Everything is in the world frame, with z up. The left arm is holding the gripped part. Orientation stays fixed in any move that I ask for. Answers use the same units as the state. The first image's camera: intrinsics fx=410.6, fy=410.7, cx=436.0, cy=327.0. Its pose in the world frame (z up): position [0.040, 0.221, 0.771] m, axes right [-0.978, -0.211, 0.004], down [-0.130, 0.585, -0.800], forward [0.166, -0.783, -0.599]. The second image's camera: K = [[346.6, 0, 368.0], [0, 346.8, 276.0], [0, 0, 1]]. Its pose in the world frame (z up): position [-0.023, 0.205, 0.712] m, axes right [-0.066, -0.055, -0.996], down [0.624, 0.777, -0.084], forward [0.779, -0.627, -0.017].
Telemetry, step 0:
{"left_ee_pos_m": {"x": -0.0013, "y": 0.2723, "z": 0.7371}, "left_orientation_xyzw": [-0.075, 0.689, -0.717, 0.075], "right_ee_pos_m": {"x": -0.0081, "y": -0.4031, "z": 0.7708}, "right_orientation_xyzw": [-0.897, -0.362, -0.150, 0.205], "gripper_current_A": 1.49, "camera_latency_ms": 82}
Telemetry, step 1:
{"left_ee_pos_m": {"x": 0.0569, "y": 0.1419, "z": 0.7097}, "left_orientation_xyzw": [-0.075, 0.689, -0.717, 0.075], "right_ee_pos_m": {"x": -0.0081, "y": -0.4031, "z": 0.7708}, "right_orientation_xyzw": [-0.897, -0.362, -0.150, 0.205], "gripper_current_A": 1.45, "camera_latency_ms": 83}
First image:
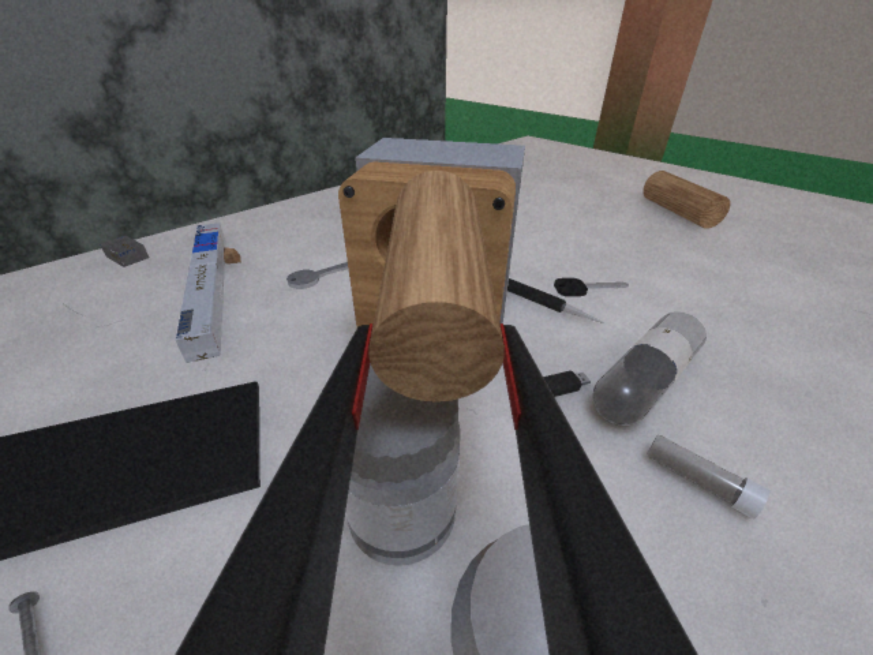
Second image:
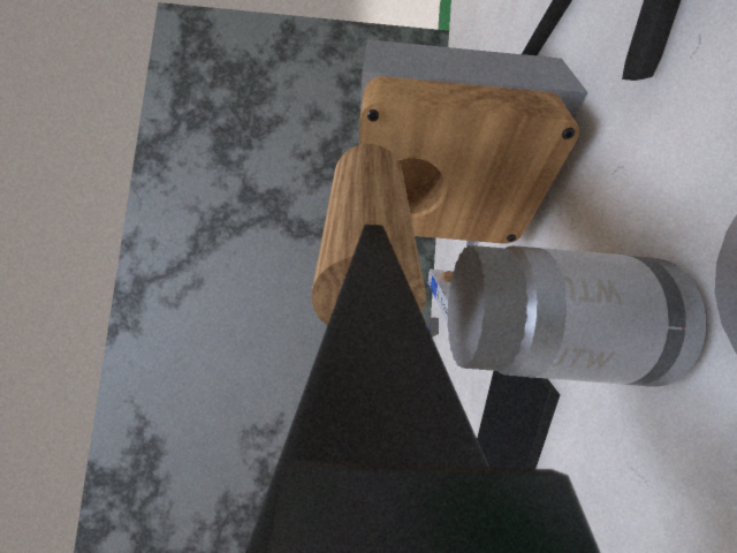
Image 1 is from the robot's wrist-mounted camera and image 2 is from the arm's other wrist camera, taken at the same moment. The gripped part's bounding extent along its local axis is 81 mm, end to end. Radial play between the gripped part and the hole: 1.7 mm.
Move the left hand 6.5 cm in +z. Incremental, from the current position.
{"x": 0.0000, "y": 0.0000, "z": 0.0650}
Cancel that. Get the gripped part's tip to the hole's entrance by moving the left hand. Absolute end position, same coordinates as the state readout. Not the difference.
{"x": 0.0713, "y": 0.1285, "z": 0.6882}
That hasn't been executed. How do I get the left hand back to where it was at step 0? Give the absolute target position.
{"x": -0.0013, "y": 0.2723, "z": 0.7371}
